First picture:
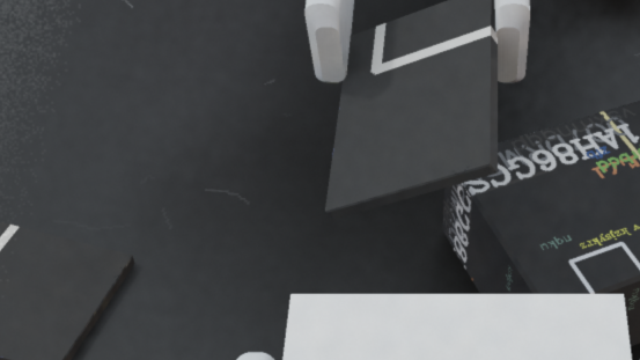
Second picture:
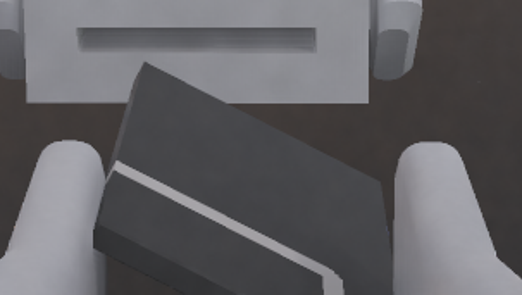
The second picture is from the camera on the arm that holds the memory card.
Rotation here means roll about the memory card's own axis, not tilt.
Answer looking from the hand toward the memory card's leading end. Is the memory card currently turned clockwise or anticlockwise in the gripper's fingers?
Clockwise
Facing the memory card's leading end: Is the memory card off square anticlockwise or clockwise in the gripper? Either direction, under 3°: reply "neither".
Anticlockwise
